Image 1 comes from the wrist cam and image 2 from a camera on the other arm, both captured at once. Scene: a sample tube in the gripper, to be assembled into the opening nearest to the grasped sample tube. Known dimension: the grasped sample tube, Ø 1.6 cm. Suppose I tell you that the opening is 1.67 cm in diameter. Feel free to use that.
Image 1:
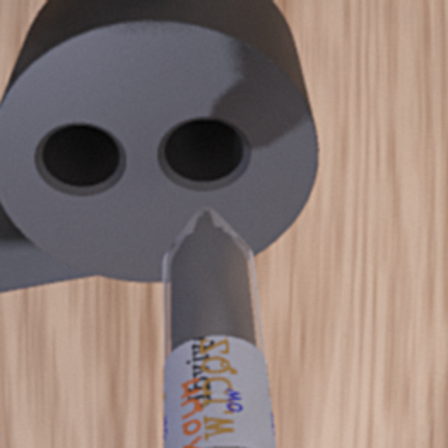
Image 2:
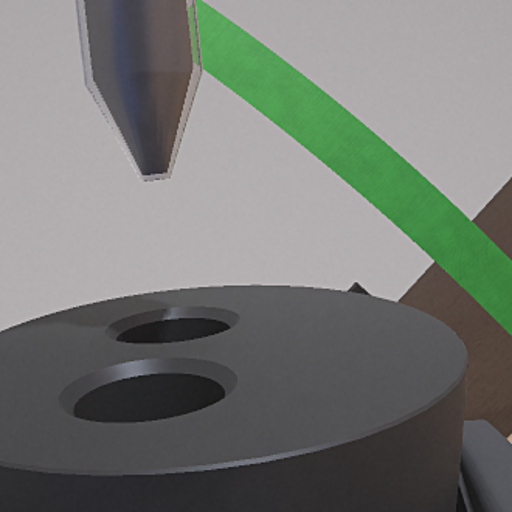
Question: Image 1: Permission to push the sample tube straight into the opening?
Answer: Yes. It's lined up and straight, so push it straight in.
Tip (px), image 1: (205, 215)
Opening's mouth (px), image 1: (204, 155)
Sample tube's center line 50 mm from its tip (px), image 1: (218, 428)
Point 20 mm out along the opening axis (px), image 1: (205, 214)
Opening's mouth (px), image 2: (172, 323)
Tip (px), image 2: (155, 179)
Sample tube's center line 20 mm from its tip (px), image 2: (139, 39)
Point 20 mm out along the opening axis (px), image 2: (158, 185)
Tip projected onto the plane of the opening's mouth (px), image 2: (169, 323)
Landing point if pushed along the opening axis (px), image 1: (204, 154)
